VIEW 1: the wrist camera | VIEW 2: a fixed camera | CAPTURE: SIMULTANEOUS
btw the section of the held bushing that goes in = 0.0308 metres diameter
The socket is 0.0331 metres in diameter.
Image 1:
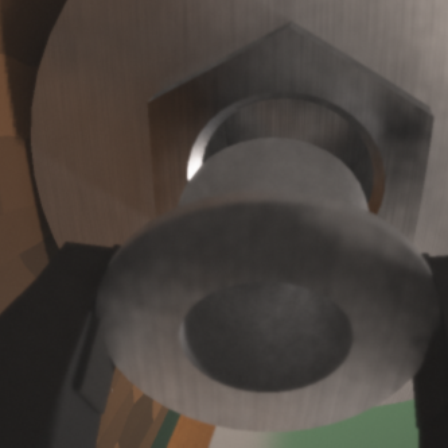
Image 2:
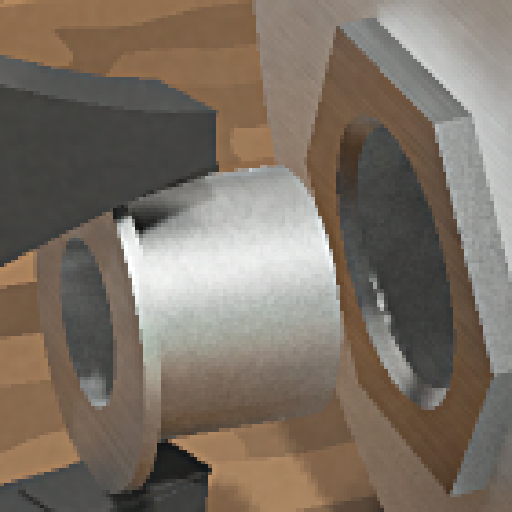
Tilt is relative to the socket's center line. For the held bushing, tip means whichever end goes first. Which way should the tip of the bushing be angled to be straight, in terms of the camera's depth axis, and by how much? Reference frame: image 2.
Toward the camera, 3°

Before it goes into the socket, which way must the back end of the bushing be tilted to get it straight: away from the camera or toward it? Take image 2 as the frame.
The back end must be tilted 3° away from the camera.

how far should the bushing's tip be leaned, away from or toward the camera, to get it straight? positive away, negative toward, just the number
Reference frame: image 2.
-3°

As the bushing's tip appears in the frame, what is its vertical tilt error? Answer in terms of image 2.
Tip tilted down

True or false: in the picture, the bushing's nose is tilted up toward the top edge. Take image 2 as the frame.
False

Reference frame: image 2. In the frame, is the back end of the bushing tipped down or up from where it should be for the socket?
up

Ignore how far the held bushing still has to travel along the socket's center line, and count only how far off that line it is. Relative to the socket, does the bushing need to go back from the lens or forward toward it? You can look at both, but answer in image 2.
Forward toward the lens, 0.7 mm.

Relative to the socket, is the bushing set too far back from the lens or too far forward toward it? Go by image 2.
Too far back from the lens, 0.7 mm.
